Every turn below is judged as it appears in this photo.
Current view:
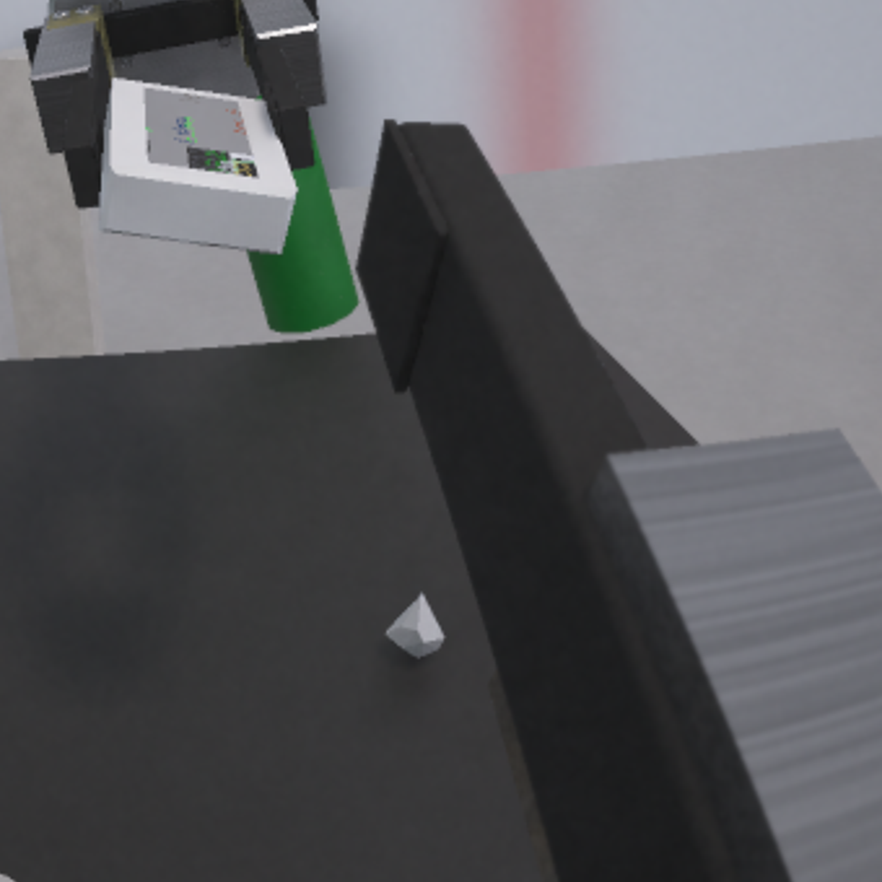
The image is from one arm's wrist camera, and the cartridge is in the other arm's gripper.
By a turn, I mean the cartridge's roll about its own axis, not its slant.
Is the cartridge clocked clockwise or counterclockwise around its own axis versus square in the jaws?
Clockwise
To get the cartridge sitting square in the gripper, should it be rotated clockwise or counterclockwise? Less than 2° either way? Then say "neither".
Counterclockwise
